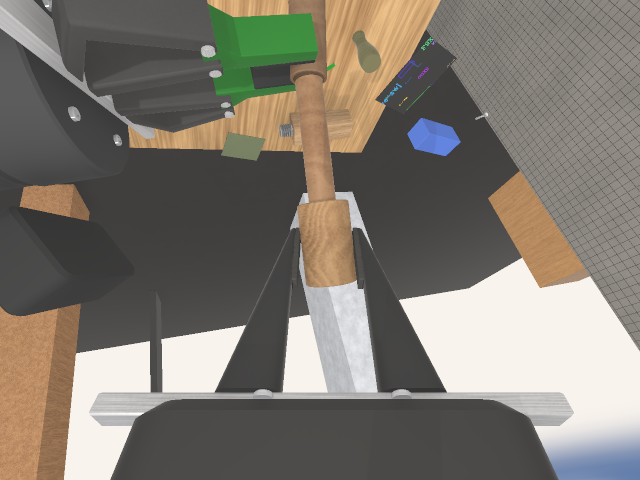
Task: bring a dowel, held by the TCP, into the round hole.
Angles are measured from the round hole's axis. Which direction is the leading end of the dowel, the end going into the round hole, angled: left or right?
left
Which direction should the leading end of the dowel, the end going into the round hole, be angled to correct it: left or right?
right
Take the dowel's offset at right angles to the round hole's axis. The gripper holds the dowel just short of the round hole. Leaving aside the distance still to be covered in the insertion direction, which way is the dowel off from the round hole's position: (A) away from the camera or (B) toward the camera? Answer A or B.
B
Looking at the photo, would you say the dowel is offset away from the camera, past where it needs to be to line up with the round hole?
No
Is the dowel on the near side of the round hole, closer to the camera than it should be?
Yes
